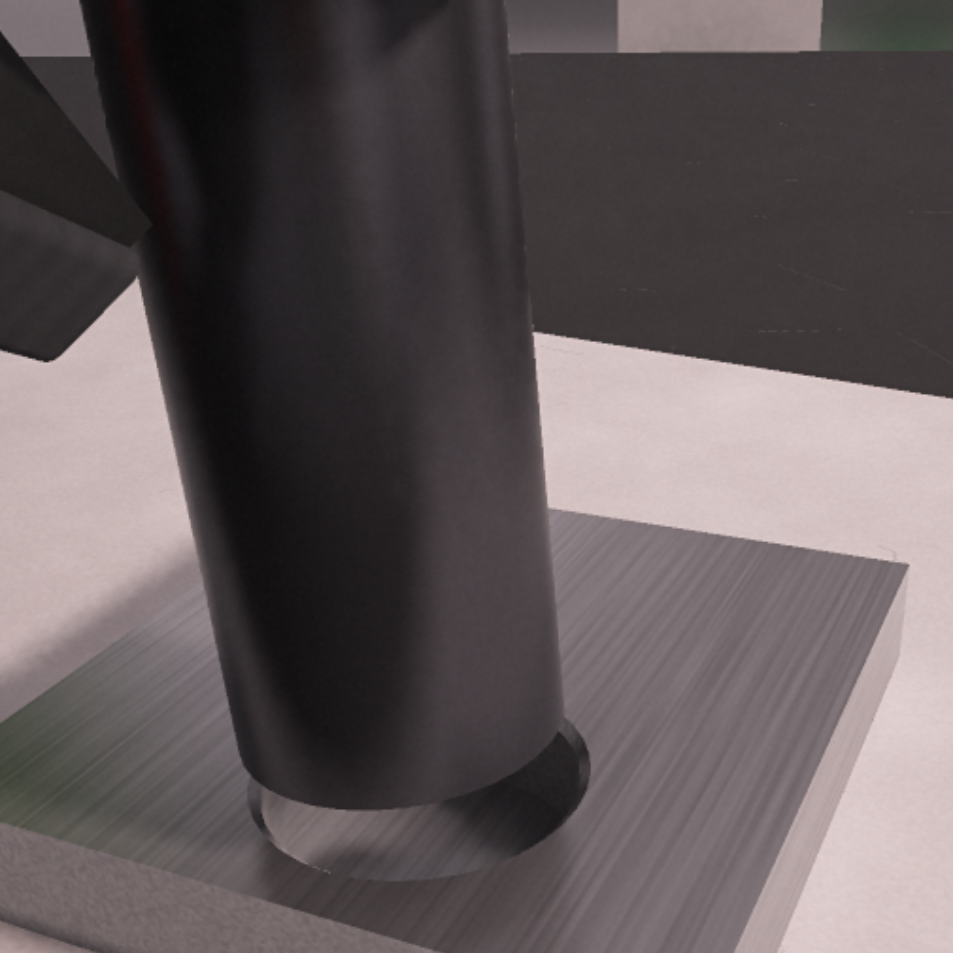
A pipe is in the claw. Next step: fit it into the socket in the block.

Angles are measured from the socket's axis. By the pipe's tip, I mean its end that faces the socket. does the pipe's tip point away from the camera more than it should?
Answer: no
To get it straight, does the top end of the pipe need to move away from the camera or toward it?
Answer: Toward
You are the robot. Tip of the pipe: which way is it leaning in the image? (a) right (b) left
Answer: a
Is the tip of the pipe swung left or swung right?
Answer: It's swung right.
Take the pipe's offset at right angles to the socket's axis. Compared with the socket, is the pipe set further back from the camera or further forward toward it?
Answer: Further forward
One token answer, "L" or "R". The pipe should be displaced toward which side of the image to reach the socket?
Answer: R
